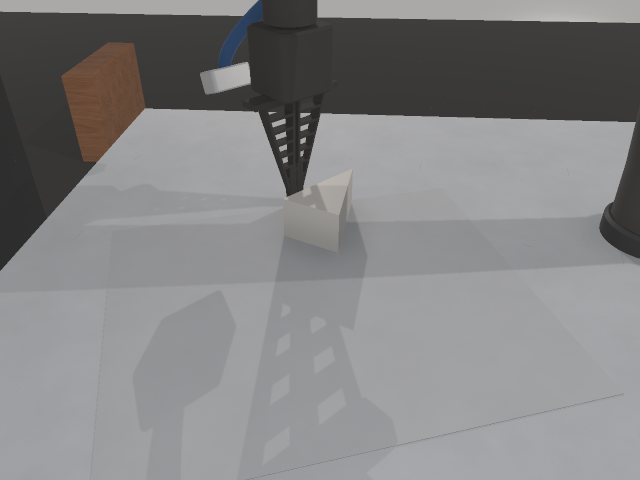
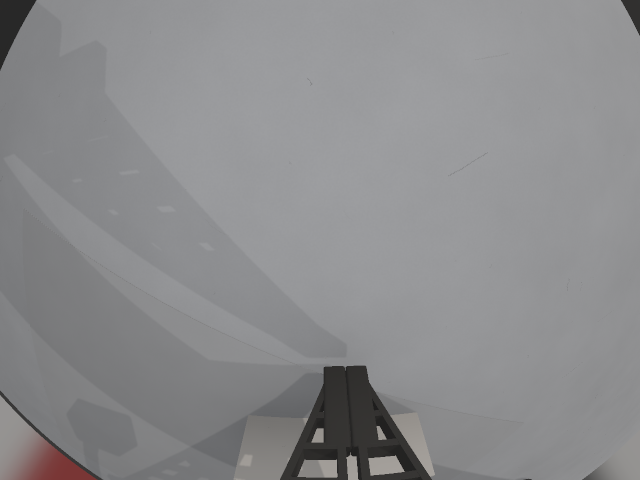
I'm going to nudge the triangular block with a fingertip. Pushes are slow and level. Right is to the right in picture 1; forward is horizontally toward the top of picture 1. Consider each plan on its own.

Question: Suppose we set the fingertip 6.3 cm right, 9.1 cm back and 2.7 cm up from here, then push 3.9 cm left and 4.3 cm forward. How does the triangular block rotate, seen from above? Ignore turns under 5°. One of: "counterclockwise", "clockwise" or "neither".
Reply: clockwise

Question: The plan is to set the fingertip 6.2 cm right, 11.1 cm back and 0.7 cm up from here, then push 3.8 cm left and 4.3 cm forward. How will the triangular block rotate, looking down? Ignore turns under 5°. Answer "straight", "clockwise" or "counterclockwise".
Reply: clockwise

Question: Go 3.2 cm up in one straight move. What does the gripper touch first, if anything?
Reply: Nothing
